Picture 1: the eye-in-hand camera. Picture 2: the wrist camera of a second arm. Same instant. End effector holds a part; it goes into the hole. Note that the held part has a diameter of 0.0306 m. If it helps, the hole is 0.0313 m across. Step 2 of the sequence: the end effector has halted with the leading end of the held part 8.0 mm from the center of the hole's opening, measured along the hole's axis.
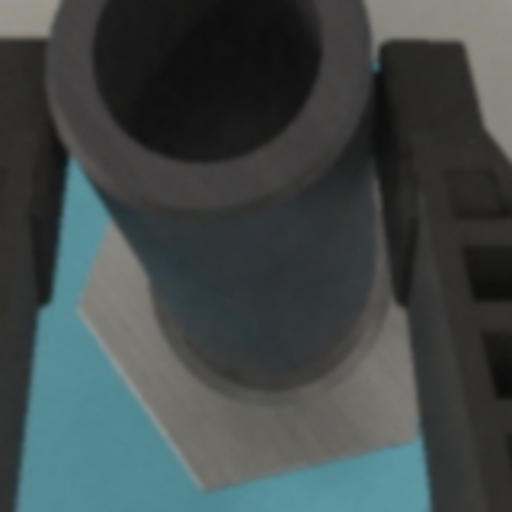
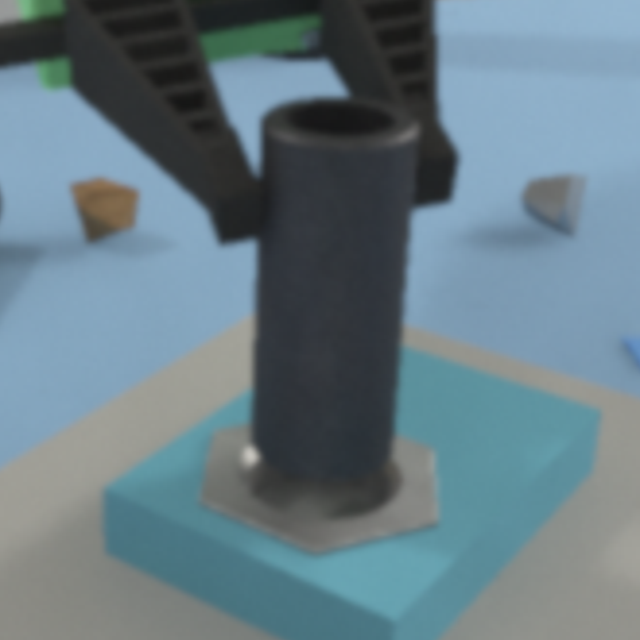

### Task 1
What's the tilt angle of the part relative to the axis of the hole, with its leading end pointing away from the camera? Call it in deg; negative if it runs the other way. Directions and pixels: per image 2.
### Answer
0.0

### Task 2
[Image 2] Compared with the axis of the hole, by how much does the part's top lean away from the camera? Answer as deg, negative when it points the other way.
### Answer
0.0

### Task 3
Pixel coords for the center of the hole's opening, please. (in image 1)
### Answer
(269, 262)

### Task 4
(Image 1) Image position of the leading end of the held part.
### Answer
(265, 247)

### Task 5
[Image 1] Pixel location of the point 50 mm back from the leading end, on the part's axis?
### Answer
(230, 126)

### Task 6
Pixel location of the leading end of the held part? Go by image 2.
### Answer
(321, 440)

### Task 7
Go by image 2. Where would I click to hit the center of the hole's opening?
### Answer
(319, 472)

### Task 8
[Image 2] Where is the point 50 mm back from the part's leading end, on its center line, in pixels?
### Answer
(333, 227)

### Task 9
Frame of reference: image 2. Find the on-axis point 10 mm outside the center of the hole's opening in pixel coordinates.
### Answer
(321, 432)

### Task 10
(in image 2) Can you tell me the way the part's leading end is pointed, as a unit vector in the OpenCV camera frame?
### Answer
[0.01, 0.93, 0.38]

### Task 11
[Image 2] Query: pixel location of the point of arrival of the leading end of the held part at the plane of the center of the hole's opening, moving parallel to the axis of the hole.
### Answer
(319, 472)

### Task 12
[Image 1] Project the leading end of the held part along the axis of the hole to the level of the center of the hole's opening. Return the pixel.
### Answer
(269, 262)
